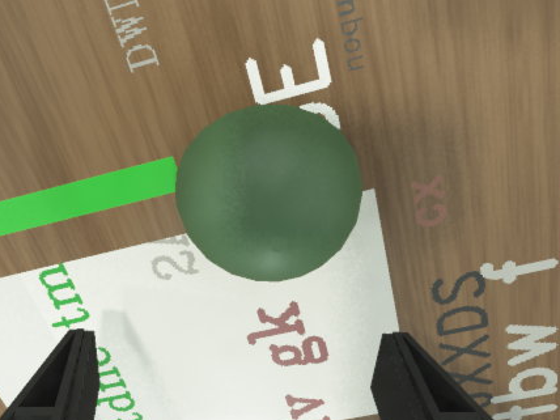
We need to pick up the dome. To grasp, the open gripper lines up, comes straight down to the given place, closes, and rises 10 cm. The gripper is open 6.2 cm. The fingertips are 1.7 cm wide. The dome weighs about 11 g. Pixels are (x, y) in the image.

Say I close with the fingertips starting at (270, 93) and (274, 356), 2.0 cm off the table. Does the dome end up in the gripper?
No
